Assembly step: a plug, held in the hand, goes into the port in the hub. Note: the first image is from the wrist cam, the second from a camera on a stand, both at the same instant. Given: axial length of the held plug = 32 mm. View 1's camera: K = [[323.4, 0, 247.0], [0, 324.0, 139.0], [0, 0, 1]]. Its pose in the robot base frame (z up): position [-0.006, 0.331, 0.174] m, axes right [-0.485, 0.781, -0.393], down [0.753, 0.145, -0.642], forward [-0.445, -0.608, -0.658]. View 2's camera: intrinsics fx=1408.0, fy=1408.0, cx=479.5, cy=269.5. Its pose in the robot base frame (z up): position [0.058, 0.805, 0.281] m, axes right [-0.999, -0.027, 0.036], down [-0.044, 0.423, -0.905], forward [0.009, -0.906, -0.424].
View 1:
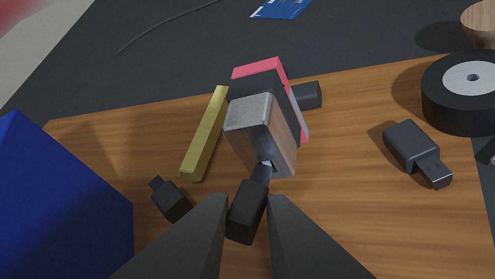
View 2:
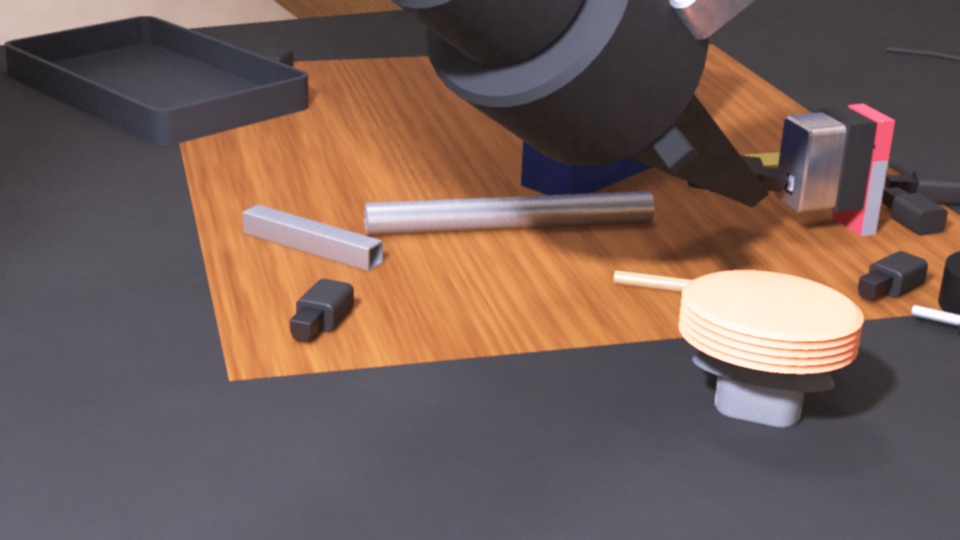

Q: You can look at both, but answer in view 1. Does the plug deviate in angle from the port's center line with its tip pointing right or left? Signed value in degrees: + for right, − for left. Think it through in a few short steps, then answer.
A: Tip at [263, 170]
30 mm back along its center line: [239, 229]
If it were straight, that would be at [254, 236]
The difference has a component of 15.5 px left
At about 2.71 px/mm, that's 15.5 / 2.71 = 5.7 mm
Its rear end leans asin(5.7 / 30) = 11° that way, so its tip points right
Final answer: 11
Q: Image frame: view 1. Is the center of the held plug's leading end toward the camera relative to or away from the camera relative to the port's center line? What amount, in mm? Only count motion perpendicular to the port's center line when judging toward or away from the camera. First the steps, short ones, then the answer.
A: View 1: tip at [263, 170], port at [266, 167]
View 2: tip at [782, 179], port at [788, 183]
Let g be the gap along the axis, d the offset away from view 1's camera, and s the offset to the right in view 1
s ≈ -0.8 mm
In view 1 it looks 1.3 mm out along the axis: 0.81 g + 0.58 d = 1.3
In view 2 it looks -1.7 mm across the axis (down is positive): 0.64 d + 0.77 s = -1.7
Solving: g = 2.8 mm, d = -1.7 mm
Final answer: 1.7 mm toward
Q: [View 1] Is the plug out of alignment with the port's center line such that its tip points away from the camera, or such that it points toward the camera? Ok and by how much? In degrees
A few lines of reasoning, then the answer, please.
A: Tip at [263, 170]
30 mm back along its center line: [239, 229]
If it were straight, that would be at [254, 236]
The difference has a component of 2.6 px toward the camera
At about 1.16 px/mm, that's 2.6 / 1.16 = 2.2 mm
Its rear end leans asin(2.2 / 30) = 4° that way, so its tip points away from the camera
Final answer: 4° away
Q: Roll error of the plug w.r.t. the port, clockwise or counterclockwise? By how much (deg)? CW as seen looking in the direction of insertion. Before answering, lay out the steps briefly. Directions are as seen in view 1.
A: Across its tip, its midline runs from [255, 167] to [272, 172]
Matched to the port, that would run from [256, 170] to [271, 170]
So it's rolled about 25° clockwise
Final answer: 25° clockwise
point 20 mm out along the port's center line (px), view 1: [260, 207]
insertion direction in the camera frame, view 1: [0.15, -0.75, 0.64]
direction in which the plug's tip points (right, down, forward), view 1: [0.33, -0.66, 0.67]
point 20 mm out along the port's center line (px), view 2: [746, 187]
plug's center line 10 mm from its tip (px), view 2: [761, 177]
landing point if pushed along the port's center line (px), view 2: [788, 178]
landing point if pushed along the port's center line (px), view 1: [264, 164]
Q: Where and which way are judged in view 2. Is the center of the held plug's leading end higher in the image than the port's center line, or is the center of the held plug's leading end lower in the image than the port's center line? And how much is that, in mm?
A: 1.7 mm higher
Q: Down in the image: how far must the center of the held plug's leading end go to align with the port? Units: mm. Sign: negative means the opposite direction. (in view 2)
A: 1.7
